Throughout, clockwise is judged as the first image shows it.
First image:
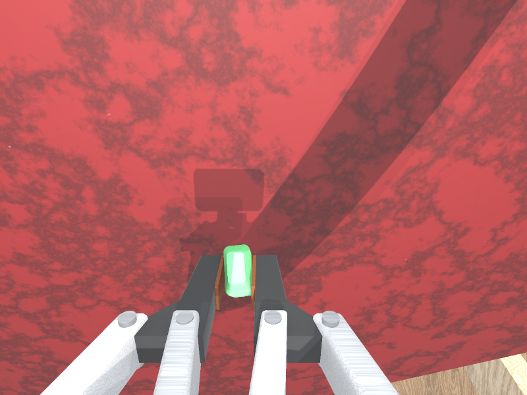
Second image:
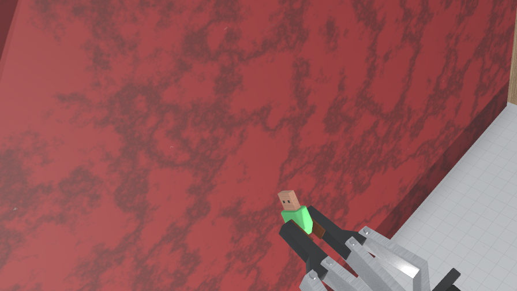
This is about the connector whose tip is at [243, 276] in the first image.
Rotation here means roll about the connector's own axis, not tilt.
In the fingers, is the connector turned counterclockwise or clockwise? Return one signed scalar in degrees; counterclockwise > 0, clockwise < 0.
5
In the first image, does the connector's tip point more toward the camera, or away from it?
away
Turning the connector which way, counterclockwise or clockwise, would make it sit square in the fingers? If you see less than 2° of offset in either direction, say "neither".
clockwise
